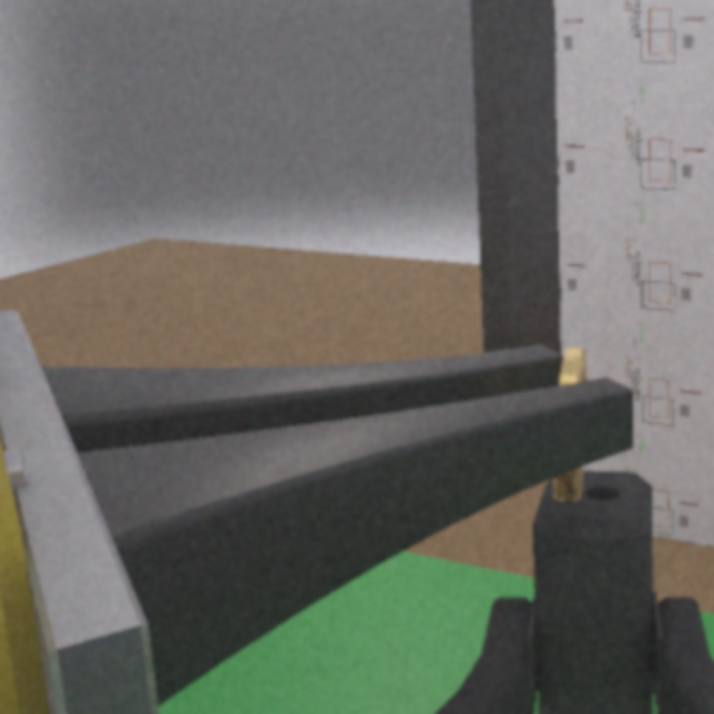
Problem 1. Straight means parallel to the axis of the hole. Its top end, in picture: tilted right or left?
right
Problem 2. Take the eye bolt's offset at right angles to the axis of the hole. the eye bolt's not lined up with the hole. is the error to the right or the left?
to the left
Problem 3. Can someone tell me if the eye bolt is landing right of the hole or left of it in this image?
It's landing left of it.
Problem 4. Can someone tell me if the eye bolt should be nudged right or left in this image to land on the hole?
It should be nudged right.
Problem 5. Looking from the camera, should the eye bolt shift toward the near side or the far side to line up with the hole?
Far side
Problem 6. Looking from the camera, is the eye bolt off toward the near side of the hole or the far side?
Near side
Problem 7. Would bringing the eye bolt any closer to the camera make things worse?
Yes
